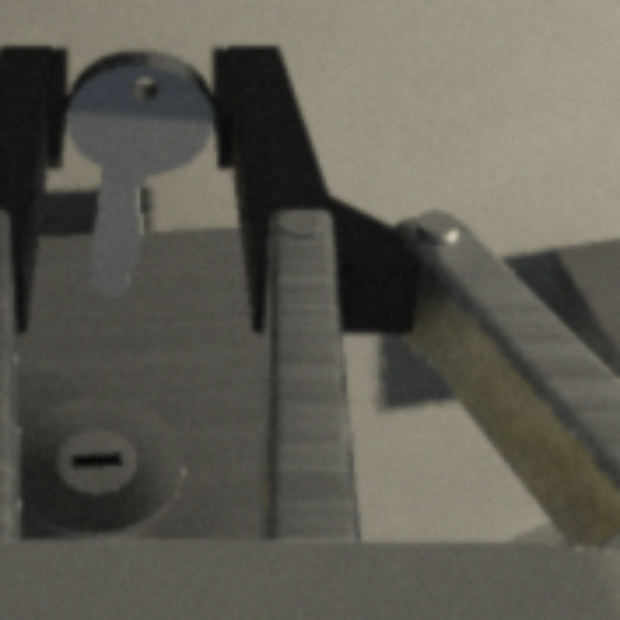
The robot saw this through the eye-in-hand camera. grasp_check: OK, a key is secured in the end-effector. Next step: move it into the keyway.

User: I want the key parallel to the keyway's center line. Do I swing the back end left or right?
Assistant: Left

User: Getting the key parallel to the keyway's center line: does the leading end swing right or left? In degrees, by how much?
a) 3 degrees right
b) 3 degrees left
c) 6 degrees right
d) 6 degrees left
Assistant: c

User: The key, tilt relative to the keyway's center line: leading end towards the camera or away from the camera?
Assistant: Away

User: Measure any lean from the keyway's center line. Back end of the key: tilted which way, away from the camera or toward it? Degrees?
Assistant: Toward the camera, 10°

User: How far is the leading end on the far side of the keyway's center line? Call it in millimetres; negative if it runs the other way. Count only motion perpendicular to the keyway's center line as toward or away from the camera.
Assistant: 1.0

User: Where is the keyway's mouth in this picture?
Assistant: [97, 460]

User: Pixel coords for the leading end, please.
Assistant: [112, 290]

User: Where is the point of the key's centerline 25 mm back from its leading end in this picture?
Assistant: [129, 183]

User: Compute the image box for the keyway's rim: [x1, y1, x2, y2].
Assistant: [72, 452, 122, 468]

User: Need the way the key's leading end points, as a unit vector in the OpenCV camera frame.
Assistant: [-0.12, 0.79, 0.61]

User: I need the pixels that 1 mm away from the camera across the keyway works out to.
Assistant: 4.3

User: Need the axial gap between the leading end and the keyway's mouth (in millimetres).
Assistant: 38.4

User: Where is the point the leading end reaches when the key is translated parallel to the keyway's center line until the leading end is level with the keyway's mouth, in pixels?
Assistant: [113, 455]
